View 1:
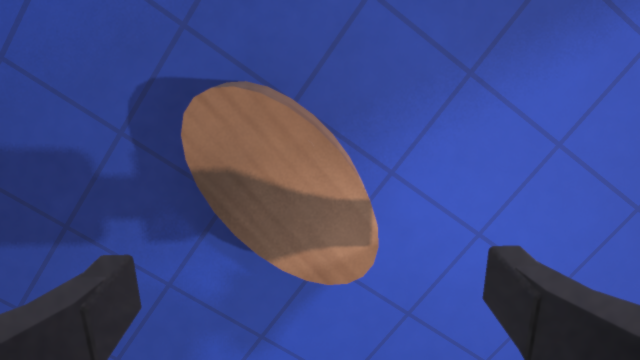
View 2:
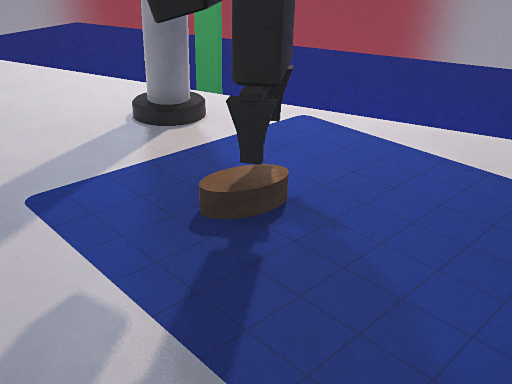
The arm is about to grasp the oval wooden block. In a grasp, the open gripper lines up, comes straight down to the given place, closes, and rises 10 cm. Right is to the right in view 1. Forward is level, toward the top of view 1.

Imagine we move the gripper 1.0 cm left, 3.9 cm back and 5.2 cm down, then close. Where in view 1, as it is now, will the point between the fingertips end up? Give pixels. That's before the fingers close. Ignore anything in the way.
[287, 294]

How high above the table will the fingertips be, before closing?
0.4 cm

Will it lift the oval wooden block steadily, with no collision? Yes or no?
No
